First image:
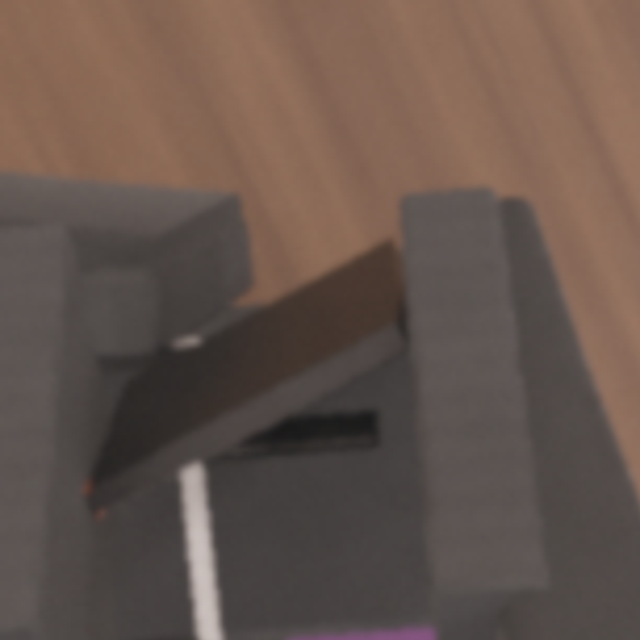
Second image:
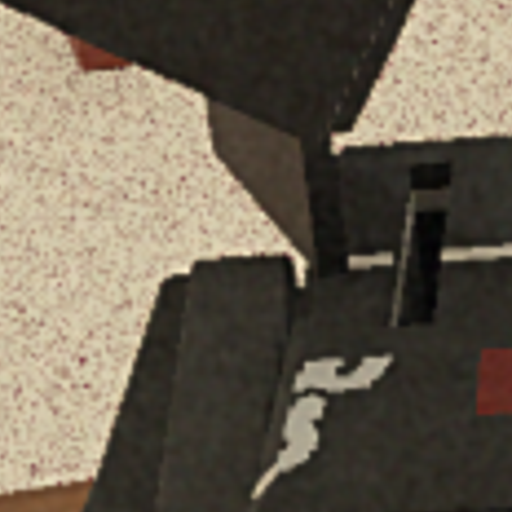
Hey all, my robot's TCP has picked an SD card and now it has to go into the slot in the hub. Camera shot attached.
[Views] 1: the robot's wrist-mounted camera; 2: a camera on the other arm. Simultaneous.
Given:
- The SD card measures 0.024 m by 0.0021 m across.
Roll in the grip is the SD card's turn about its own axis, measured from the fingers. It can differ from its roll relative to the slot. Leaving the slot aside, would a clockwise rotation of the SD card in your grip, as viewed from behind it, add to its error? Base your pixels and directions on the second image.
No
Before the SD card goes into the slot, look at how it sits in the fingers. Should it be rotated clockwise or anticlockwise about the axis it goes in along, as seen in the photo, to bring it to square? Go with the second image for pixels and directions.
It should be rotated clockwise.
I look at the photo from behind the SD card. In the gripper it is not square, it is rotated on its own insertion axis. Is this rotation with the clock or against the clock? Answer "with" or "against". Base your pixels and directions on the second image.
against
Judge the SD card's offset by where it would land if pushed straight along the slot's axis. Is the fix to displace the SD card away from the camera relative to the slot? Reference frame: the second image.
No
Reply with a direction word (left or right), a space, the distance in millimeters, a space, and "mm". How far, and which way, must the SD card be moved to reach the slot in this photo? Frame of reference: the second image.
right 9.1 mm
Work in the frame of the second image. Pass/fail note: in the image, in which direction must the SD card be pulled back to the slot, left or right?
Right
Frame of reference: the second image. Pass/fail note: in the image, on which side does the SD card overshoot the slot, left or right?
Left
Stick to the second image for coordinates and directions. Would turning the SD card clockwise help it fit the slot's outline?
Yes.
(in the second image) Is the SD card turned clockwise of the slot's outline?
No.
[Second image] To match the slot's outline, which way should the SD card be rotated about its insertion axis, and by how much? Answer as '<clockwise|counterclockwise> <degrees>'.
clockwise 23.9
